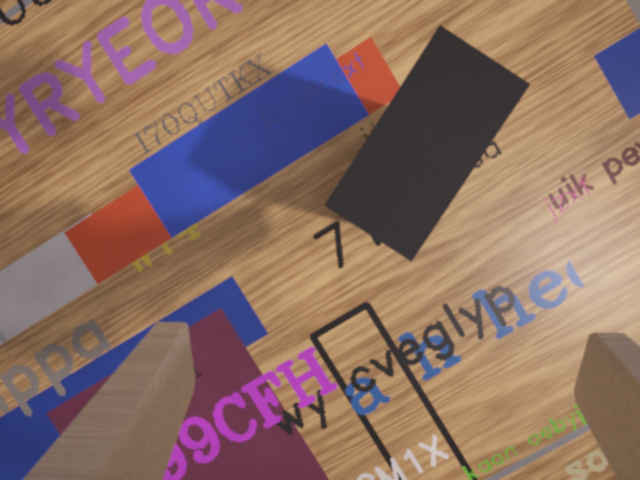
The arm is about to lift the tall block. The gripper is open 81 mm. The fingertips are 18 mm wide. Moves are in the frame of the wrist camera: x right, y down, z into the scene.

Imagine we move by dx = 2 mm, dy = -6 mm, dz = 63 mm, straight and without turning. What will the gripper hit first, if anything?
Nothing

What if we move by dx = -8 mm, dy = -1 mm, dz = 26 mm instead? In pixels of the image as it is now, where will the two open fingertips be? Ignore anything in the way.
[188, 325] and [497, 332]

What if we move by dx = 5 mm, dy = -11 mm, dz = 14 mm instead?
[227, 292] and [571, 300]

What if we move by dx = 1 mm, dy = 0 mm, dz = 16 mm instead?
[213, 337] and [551, 346]

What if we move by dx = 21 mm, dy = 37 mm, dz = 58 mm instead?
[300, 424] and [549, 431]

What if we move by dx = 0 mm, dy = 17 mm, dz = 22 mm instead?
[214, 400] and [534, 409]
